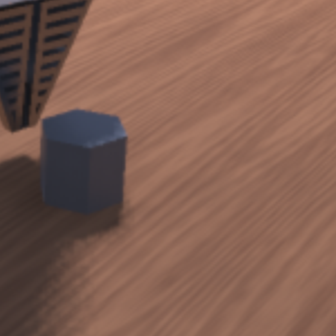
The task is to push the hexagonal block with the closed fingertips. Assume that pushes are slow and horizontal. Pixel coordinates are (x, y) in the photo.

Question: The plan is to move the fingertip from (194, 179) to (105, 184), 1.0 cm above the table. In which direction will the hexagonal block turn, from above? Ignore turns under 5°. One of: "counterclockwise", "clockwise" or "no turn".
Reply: clockwise
